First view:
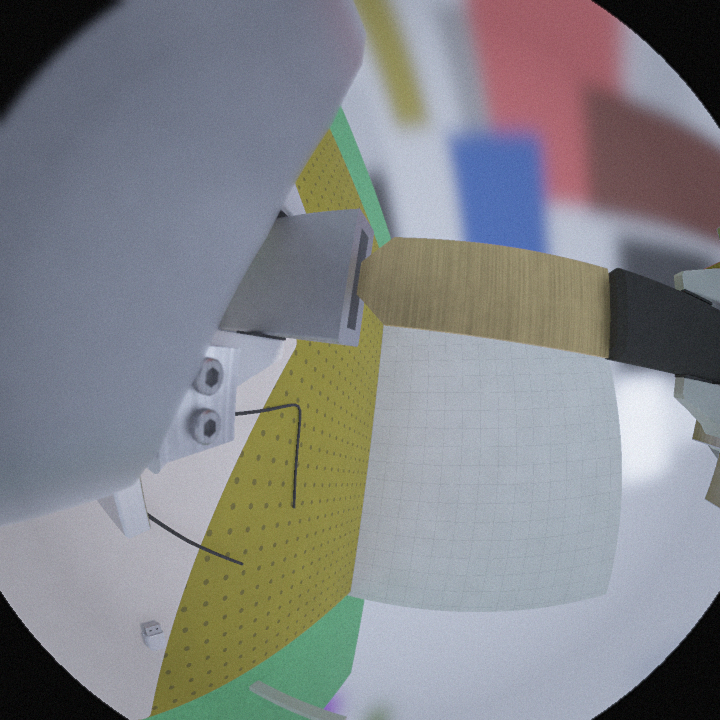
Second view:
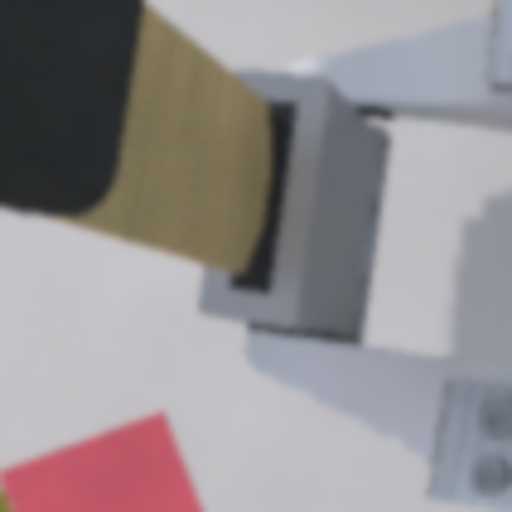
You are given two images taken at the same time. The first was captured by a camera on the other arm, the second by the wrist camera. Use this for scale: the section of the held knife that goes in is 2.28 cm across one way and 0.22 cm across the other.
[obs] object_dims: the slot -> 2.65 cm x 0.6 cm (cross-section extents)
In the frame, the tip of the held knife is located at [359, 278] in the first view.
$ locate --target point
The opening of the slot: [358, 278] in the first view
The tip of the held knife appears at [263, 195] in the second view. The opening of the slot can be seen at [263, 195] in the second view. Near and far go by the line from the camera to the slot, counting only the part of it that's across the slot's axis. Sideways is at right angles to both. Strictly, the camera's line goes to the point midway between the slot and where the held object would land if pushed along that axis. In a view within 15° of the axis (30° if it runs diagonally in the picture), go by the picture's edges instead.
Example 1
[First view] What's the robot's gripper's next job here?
It's lined up and straight, so push it straight in.
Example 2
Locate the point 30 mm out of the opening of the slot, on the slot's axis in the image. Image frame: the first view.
[479, 288]
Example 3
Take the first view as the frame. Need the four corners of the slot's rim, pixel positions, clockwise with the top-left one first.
[361, 227], [368, 237], [355, 330], [346, 327]
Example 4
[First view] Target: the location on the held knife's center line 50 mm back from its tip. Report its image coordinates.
[557, 301]
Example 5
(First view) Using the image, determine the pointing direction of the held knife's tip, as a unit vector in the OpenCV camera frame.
[-0.94, -0.14, 0.32]
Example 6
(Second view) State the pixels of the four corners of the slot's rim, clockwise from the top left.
[256, 98], [298, 102], [270, 294], [228, 288]
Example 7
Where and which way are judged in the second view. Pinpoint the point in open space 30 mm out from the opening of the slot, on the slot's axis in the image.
[195, 157]
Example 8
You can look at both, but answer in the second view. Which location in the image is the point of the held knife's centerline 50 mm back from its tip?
[132, 123]
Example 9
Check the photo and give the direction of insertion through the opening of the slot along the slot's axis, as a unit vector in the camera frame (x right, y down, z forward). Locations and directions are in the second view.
[0.27, 0.05, 0.96]
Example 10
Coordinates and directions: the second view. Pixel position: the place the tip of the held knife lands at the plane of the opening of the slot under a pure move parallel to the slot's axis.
[263, 195]
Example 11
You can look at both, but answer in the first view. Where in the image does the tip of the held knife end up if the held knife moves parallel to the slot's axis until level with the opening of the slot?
[358, 278]
